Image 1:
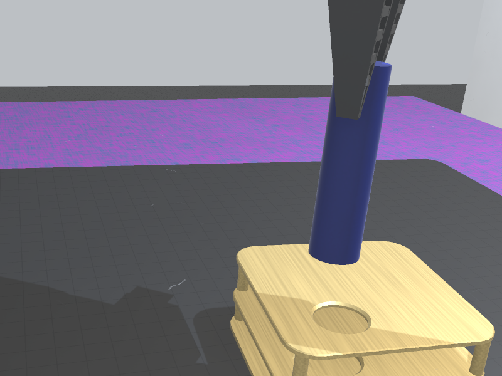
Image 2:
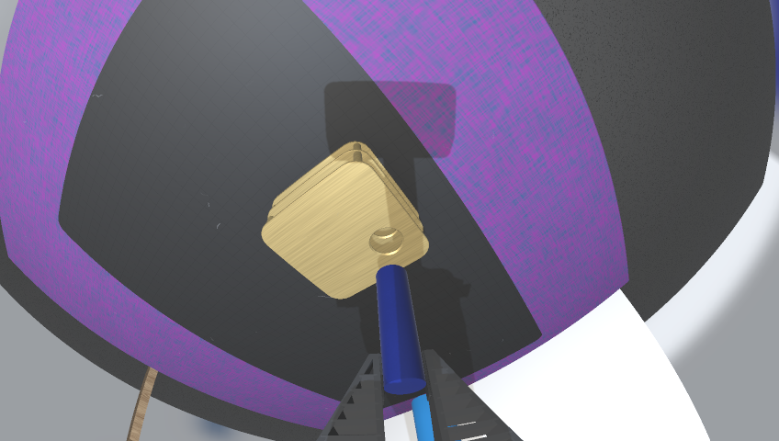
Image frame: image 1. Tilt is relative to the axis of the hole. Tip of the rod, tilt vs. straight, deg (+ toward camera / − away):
2°

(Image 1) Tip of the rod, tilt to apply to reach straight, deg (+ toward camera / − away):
-2°

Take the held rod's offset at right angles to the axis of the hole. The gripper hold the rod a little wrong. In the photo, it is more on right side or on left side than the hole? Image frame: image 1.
Left side

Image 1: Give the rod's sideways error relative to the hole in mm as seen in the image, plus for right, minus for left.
-5.9 mm
